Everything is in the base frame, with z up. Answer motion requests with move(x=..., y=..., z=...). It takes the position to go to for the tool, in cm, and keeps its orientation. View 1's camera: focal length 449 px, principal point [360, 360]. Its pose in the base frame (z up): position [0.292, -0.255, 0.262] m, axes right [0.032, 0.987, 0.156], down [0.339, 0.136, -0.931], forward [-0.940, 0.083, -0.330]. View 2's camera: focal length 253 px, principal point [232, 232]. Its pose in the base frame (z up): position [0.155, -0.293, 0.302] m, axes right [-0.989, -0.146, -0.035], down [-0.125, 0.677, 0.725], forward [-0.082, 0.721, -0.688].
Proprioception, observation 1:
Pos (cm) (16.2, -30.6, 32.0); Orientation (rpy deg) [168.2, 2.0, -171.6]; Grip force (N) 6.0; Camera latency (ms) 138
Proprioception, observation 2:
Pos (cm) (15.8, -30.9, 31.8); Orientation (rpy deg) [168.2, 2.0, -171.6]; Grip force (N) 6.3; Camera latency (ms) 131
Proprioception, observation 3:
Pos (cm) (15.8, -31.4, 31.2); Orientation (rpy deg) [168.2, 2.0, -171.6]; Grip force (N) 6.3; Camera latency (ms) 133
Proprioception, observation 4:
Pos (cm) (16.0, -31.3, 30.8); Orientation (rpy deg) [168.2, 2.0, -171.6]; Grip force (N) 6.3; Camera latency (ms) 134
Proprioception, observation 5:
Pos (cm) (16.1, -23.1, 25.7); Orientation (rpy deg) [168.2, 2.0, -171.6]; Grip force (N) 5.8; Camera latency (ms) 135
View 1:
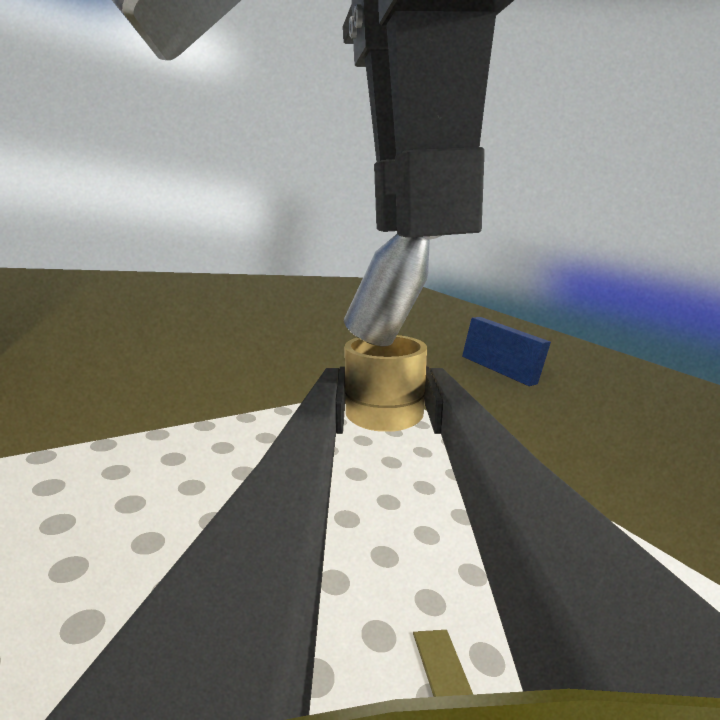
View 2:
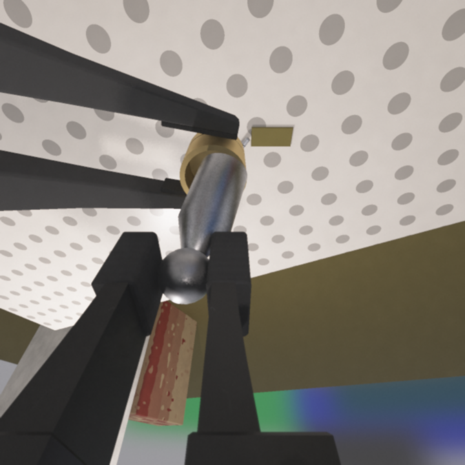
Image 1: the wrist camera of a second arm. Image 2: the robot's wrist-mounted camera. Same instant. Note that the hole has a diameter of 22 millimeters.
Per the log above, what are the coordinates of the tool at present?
(16.1, -23.1, 25.7)
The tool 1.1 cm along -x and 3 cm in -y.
move(x=15.0, y=-26.1, z=25.7)
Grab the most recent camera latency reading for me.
135 ms
